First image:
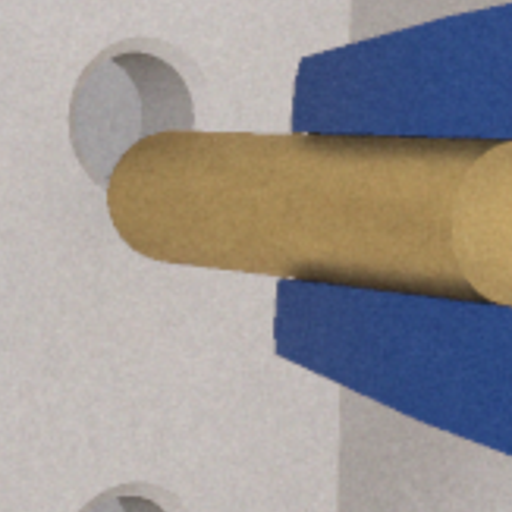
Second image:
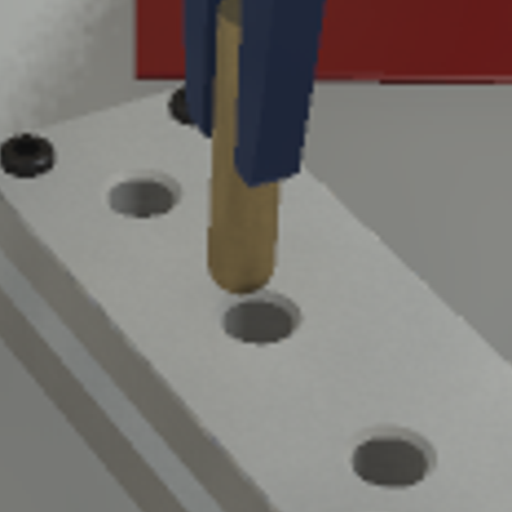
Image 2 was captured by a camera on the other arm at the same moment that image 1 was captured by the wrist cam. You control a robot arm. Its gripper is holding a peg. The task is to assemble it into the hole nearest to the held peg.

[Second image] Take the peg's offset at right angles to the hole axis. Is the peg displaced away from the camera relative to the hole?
Yes
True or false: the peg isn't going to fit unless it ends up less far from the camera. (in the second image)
True
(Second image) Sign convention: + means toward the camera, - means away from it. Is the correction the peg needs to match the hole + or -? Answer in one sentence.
The correction is +.
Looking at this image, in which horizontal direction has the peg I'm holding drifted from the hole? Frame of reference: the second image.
To the left.
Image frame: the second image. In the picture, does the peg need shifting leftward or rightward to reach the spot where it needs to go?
It needs shifting rightward.
